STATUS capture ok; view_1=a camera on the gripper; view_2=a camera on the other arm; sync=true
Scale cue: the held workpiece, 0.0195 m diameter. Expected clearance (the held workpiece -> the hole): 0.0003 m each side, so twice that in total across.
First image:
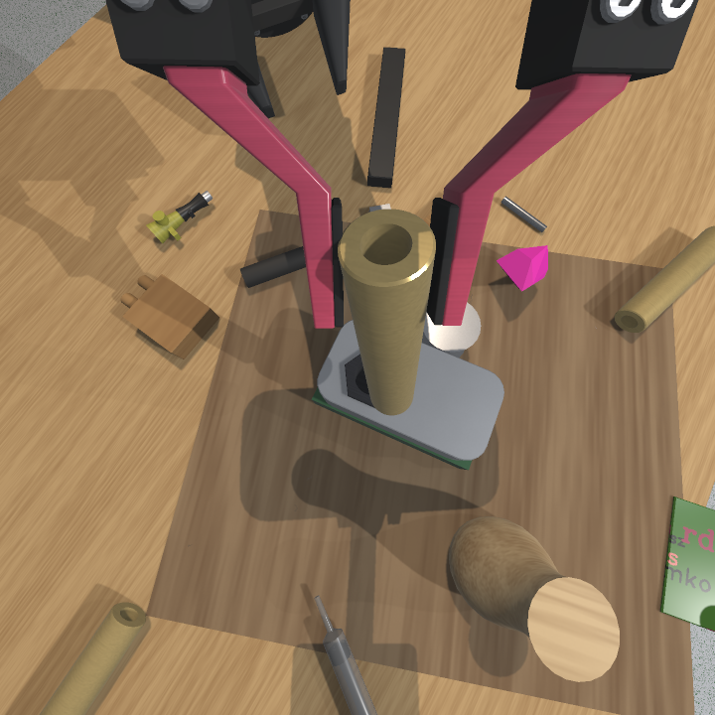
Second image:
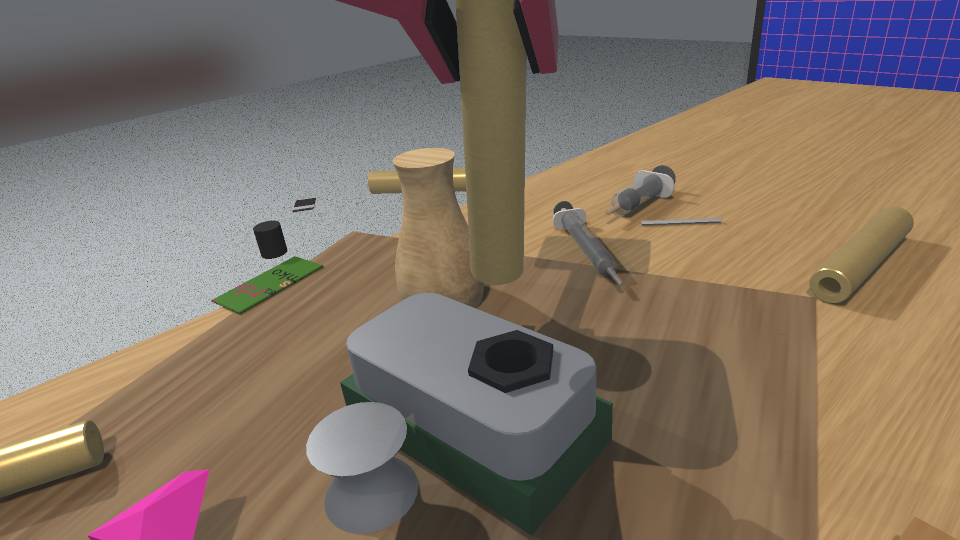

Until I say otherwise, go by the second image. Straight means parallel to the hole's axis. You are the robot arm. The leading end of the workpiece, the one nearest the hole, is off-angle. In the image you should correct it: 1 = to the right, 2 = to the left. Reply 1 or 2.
1

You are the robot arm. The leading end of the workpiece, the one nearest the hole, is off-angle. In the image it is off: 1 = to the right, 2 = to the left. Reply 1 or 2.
2

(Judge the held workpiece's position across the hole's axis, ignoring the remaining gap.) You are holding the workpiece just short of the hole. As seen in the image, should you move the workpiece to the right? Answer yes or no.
Yes

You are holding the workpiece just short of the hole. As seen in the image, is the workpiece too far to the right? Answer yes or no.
No

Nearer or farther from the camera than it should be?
farther

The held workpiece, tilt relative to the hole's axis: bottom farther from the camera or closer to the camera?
Farther

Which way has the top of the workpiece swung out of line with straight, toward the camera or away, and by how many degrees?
Toward the camera, 10°

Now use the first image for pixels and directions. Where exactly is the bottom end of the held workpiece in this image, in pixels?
(391, 394)

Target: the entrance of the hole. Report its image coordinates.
(373, 376)

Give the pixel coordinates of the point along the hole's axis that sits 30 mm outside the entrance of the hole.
(375, 362)

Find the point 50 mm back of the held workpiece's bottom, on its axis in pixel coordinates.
(389, 347)

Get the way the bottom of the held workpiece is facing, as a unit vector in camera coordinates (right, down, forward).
[0.10, 0.38, 0.92]

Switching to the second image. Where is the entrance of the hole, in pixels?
(511, 355)

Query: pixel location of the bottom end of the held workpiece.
(497, 268)

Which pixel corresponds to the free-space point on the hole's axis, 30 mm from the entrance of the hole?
(505, 286)

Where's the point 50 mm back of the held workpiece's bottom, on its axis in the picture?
(494, 144)

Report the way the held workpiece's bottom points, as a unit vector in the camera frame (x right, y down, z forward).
[0.04, 0.78, 0.62]

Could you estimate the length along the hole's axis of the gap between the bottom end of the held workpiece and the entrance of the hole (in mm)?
28.6 mm

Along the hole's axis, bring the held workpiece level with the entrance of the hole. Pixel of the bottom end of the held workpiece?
(502, 331)

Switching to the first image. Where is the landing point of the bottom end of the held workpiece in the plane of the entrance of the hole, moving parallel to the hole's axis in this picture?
(386, 403)
